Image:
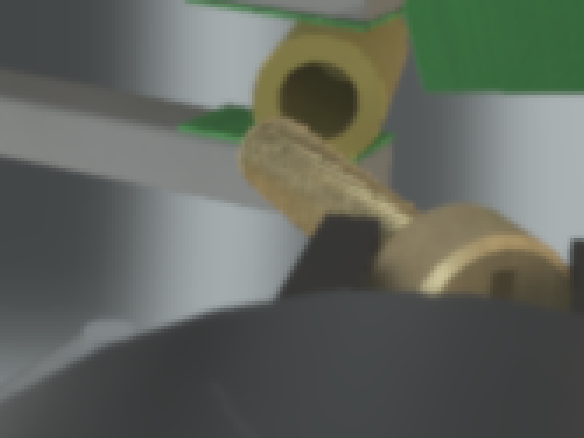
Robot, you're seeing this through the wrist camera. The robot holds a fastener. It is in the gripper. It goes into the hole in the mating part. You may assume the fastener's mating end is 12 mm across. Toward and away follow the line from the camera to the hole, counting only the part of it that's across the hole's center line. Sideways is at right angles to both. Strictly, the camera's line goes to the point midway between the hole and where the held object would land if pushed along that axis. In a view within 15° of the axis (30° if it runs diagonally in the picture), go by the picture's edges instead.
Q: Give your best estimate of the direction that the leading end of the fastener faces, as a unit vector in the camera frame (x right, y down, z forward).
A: [-0.46, -0.19, 0.87]
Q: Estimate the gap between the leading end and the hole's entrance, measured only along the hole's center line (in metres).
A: 0.004
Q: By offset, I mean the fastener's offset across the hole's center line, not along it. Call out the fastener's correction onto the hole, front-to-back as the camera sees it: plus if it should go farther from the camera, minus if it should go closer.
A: -9 mm
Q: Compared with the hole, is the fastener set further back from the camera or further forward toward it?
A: Further back
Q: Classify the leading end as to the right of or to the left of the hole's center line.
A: left
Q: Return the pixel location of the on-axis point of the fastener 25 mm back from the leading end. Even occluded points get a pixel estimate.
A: (341, 208)
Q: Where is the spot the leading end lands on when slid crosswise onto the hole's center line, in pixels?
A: (314, 107)
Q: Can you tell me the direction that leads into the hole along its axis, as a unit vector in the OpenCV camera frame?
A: [0.06, -0.16, 0.98]
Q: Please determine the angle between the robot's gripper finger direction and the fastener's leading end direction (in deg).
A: 31
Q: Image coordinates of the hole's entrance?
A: (318, 101)
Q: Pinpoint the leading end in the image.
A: (273, 152)
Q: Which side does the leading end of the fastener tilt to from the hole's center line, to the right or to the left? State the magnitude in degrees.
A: 28° left
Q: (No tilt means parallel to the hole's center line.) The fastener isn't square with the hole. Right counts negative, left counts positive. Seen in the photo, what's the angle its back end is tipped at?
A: -28°
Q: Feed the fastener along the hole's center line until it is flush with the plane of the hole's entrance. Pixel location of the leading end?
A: (278, 145)
